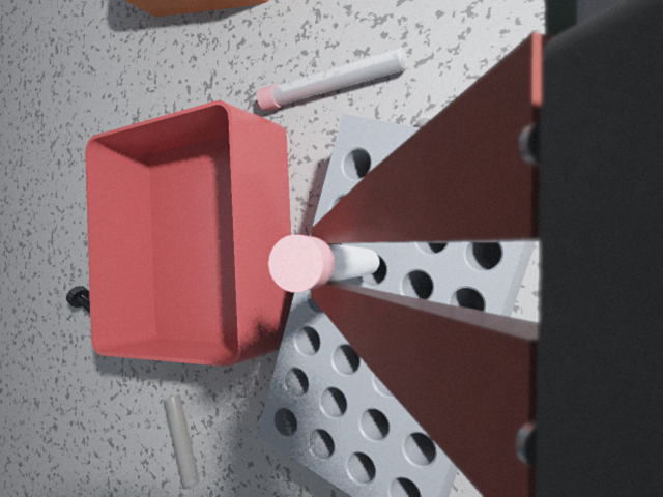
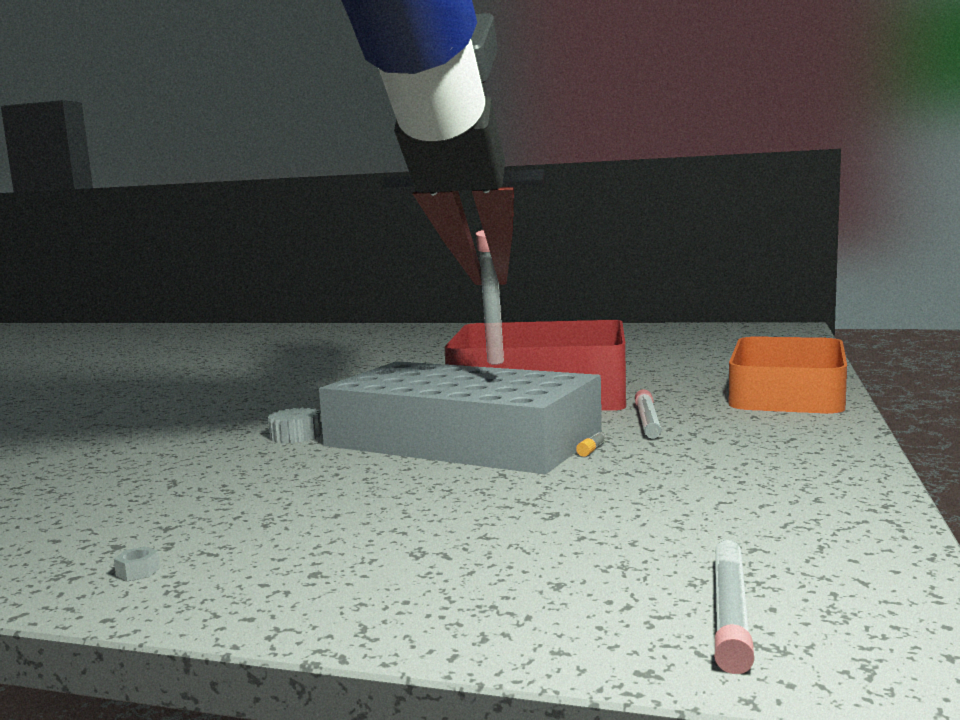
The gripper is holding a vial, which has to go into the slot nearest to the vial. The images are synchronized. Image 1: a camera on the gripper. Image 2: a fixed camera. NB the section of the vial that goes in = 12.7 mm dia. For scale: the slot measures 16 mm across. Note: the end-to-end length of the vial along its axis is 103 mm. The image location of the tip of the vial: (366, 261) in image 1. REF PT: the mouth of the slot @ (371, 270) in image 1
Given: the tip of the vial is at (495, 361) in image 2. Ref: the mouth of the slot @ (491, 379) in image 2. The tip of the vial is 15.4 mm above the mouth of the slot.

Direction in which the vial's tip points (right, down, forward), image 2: [0.07, 0.90, 0.43]
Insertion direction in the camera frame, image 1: [0.48, 0.00, 0.87]
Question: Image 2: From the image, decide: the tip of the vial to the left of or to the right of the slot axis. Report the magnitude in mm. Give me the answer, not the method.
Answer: Right, 3.9 mm
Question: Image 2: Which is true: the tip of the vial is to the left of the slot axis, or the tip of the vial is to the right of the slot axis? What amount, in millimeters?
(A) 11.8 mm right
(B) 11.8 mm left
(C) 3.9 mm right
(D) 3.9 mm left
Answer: C
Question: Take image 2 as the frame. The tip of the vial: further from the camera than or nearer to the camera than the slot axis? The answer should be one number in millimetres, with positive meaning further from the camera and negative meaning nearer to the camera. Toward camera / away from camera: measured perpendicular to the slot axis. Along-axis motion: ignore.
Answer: -4.9
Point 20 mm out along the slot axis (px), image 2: (490, 354)
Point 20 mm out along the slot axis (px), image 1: (354, 271)
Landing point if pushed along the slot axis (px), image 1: (378, 261)
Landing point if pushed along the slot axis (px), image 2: (496, 381)
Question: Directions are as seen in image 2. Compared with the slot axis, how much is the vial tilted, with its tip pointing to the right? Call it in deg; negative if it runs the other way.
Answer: +1
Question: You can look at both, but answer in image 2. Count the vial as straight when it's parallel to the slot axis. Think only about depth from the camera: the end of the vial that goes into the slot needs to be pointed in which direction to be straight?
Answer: Toward the camera
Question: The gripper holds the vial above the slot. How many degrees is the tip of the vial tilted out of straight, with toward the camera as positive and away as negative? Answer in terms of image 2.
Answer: -14°
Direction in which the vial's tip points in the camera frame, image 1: [0.26, 0.02, 0.97]
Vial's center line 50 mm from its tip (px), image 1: (341, 262)
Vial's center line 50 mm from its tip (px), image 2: (491, 301)
